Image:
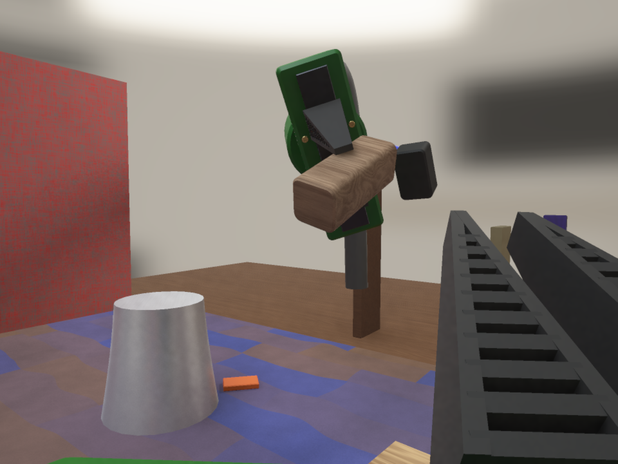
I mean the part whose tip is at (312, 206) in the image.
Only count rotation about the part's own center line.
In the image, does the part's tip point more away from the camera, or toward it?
toward

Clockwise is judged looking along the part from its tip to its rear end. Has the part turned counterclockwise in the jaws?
no
